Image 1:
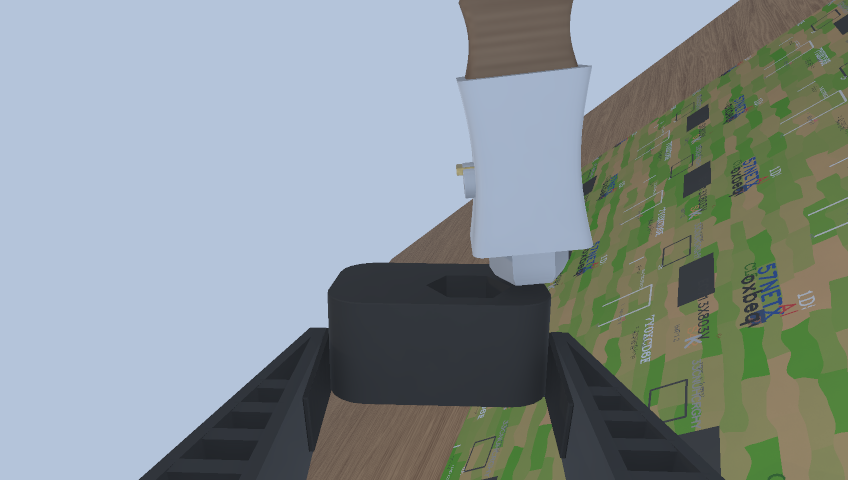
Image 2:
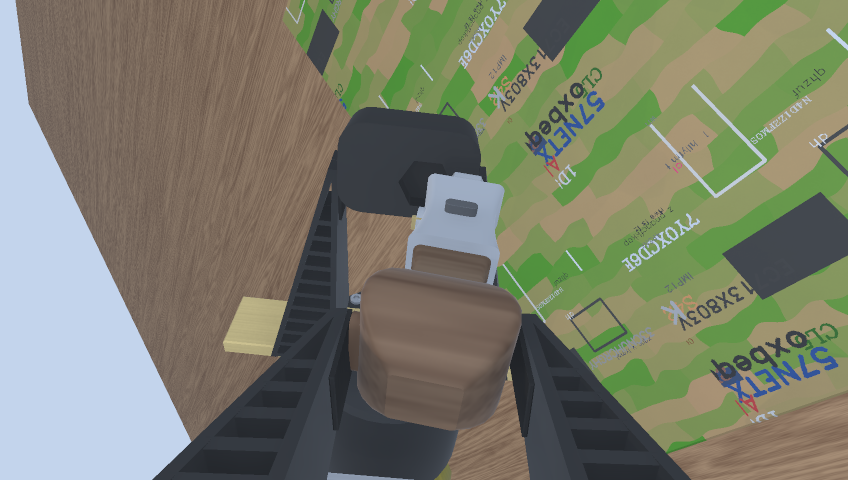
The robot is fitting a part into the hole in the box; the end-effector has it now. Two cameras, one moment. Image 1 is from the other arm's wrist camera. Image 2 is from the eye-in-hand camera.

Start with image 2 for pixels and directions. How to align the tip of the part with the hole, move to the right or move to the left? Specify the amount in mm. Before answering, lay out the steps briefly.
Leading end at [465, 191], hole at [425, 185]
Gap along the axis ≈ 2.5 mm
Pushed straight in, it lands at [465, 187]
Its miss has a component of 39.3 px to the right
Scale that way ≈ 3.84 px/mm
Offset = 39.3 / 3.84 = 10.2 mm
Answer: 10.2 mm left
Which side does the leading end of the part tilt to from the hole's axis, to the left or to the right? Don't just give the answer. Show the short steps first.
Leading end at [465, 191]
50 mm back along its center line: [438, 324]
If it were straight, that would be at [476, 300]
The difference has a component of 38.0 px to the left
At about 5.73 px/mm, that's 38.0 / 5.73 = 6.6 mm
Its rear end leans asin(6.6 / 50) = 8° that way, so its leading end points to the right
Answer: Right
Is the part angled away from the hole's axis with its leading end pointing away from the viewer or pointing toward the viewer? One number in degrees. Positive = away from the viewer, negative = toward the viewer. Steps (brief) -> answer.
If it were straight, the part would be seen about 22° from end-on
It's seen about 29° from end-on
Its rear end leans 29 - 22 = 7° away from the viewer, so its leading end points toward the viewer
Answer: -7
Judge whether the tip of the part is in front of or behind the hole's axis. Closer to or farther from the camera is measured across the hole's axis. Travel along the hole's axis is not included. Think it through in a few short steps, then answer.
Image 2: leading end at [465, 191], hole at [425, 185]
Image 1: leading end at [529, 271], hole at [468, 285]
Let g be the gap along the axis, d the offset away from image 2's camera, and s the offset to the right in image 2
s ≈ 10.2 mm
In image 2 it looks 0.8 mm out along the axis: 0.36 g + 0.93 d - 0.1 s = 0.8
In image 1 it looks 2.7 mm out along the axis: 0.96 g - 0.29 d + 0.06 s = 2.7
Solving: g = 2.5 mm, d = 1.0 mm
Answer: Behind
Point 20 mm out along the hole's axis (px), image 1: [471, 167]
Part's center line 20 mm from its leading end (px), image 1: [523, 154]
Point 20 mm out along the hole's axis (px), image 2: [423, 217]
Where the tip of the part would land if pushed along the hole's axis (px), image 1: [528, 286]
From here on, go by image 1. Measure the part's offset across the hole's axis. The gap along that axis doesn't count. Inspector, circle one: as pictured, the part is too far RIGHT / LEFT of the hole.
Right
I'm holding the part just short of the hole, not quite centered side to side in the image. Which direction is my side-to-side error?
Rightward.
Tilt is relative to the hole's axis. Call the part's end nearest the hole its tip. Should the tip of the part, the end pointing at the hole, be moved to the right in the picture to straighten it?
No
